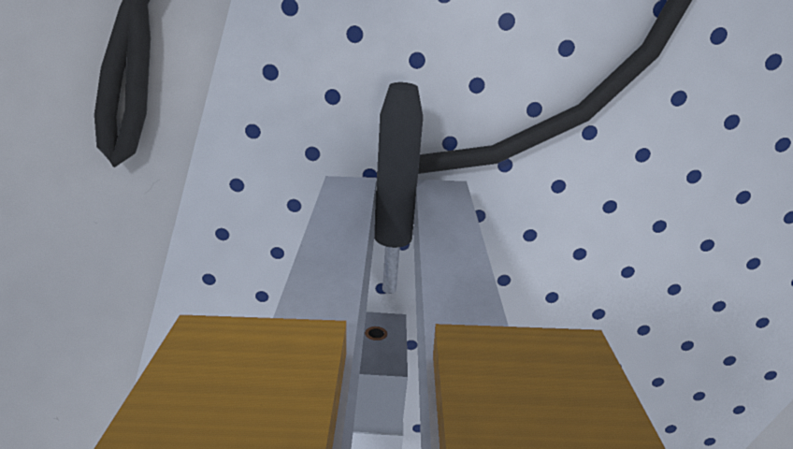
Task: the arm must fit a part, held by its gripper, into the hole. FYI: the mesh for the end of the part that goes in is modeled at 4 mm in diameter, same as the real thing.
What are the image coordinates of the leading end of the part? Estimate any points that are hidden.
(389, 290)
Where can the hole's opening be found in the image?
(376, 333)
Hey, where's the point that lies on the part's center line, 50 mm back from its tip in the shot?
(401, 123)
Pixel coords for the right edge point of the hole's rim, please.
(384, 334)
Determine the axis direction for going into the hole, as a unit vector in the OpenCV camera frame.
[-0.08, 0.89, 0.45]
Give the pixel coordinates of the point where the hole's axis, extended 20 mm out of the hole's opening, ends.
(380, 275)
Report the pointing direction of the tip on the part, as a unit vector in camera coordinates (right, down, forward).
[-0.06, 0.86, 0.50]
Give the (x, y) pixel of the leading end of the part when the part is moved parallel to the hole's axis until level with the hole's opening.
(386, 329)
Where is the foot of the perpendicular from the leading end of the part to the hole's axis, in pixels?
(379, 294)
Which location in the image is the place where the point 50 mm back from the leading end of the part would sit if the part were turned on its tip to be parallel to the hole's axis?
(403, 119)
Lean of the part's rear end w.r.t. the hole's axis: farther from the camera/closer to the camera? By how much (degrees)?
closer, 4°
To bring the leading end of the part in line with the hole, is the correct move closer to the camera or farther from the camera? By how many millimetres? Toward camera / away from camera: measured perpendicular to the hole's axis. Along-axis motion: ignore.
closer, 2.2 mm
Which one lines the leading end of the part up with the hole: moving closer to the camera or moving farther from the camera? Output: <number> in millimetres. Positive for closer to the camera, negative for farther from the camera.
2.2
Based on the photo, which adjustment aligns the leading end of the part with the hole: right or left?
left
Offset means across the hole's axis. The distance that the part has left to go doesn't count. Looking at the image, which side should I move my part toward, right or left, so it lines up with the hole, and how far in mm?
Left, 2.8 mm
